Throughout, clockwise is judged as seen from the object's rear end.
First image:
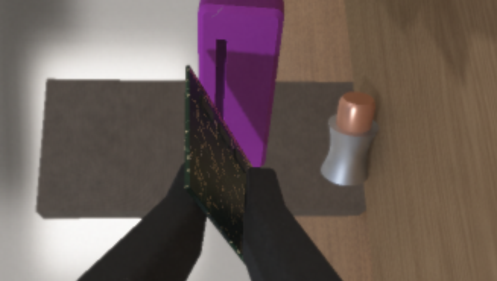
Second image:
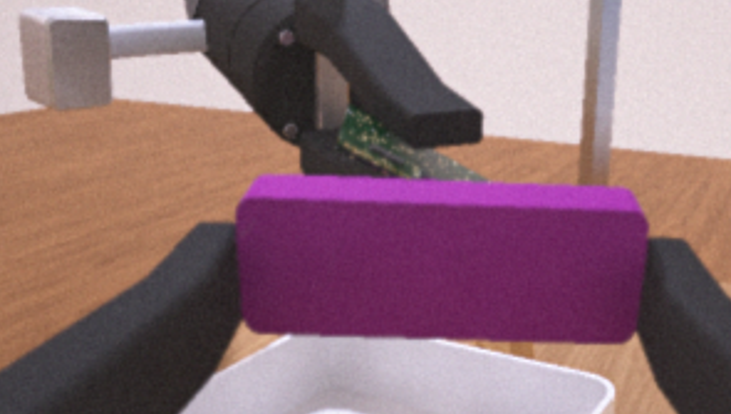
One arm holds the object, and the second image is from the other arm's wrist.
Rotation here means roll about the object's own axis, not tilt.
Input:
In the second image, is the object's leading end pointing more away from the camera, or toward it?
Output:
toward

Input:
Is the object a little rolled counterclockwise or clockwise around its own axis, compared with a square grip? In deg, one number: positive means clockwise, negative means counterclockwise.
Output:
-28

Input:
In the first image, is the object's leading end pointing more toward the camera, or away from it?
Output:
away
